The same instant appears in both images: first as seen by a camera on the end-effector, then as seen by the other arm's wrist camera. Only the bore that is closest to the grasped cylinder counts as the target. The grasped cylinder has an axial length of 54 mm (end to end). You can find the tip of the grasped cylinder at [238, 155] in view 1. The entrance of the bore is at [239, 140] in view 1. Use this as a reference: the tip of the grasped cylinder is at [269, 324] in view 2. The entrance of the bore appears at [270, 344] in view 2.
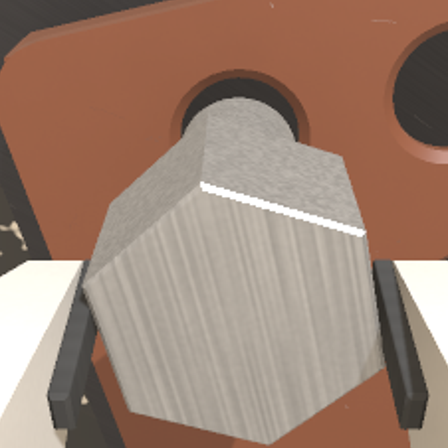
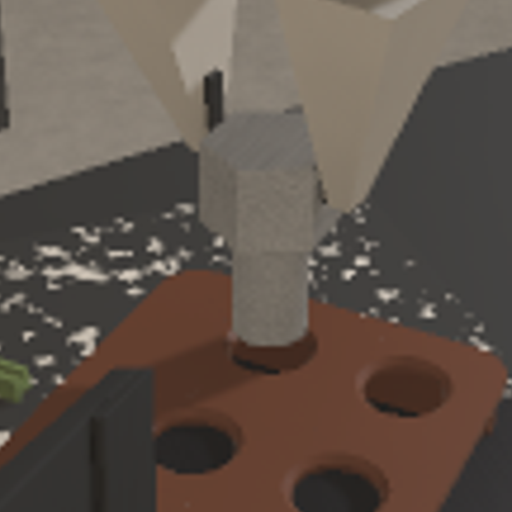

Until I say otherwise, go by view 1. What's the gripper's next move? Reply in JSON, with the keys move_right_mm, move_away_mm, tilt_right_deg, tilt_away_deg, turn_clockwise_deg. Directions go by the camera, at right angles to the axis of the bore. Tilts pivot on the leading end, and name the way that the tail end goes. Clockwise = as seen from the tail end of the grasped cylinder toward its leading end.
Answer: {"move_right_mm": 0.3, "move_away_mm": -0.3, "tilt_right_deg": 0, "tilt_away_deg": 0, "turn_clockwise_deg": 0}
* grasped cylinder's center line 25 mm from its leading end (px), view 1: [238, 217]
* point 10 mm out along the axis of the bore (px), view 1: [239, 161]
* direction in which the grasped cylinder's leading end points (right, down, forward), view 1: [0.00, -0.53, 0.85]
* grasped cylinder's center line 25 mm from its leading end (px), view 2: [270, 243]
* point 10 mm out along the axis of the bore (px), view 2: [271, 313]
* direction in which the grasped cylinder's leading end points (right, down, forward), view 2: [-0.04, 0.80, 0.60]
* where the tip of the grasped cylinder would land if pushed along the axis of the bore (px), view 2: [269, 344]
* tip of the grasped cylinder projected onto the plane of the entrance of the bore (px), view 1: [238, 142]
